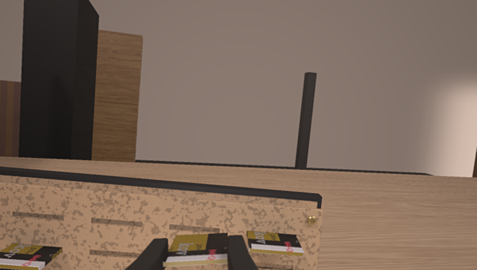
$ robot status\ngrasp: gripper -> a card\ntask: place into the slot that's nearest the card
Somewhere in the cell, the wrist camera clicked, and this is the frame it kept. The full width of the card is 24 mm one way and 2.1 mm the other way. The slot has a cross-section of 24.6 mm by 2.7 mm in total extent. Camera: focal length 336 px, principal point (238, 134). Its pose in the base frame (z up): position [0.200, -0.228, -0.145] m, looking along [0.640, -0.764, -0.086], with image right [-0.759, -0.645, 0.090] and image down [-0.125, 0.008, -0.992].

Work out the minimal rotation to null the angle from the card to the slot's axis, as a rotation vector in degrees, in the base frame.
[-3, -3, 0]
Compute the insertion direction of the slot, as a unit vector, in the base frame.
[0.66, -0.75, 0.00]
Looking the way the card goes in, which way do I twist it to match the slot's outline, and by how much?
Clockwise, 7°
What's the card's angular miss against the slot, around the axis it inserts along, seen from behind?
7 degrees counterclockwise
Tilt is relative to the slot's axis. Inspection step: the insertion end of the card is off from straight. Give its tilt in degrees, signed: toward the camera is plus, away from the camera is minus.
-5°
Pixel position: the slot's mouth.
(194, 229)
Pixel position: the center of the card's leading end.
(202, 236)
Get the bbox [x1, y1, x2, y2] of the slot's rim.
[169, 224, 219, 233]
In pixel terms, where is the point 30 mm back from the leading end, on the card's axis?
(196, 260)
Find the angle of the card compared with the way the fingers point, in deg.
5°
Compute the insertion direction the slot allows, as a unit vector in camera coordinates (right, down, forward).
[-0.02, -0.09, 1.00]
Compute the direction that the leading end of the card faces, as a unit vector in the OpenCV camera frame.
[-0.03, -0.01, 1.00]
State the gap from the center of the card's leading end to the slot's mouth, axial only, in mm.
7.7 mm
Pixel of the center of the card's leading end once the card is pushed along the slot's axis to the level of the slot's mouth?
(203, 229)
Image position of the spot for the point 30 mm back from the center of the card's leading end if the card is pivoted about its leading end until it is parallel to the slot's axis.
(194, 266)
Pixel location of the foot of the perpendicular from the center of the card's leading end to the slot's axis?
(192, 235)
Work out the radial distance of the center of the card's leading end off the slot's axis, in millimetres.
4.4 mm
